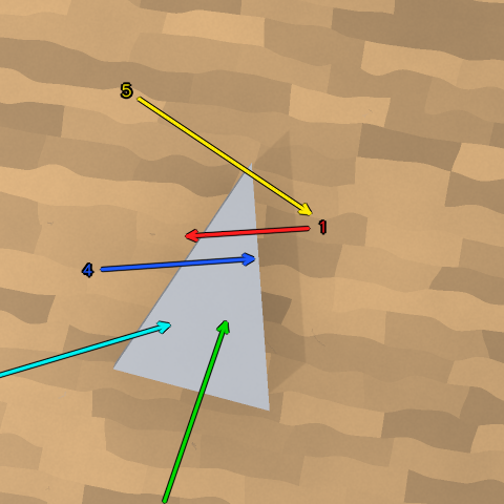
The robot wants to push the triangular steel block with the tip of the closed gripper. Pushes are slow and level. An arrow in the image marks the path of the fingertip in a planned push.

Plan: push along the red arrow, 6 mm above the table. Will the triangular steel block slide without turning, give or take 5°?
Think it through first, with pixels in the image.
The push goes from [308, 228] to [187, 236].
In the image, it goes mostly left.
The center of mass is at [208, 313].
The push's line passes above the center of mass.
Pushing left, above the center of mass, turns it counterclockwise.
Answer: No
